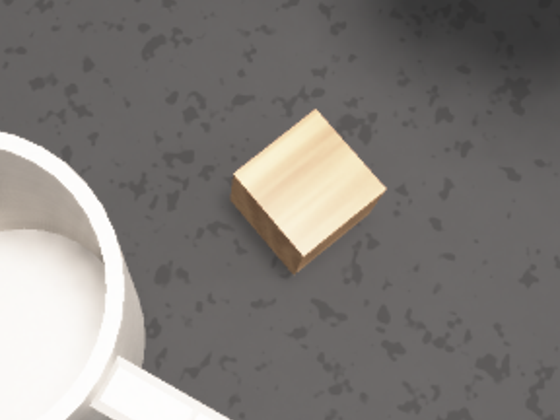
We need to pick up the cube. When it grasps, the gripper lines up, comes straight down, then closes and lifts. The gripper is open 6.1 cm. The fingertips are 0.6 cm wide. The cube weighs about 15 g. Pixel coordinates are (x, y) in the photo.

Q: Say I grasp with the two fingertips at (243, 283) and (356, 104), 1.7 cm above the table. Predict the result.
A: It's held firmly, and lifts cleanly.
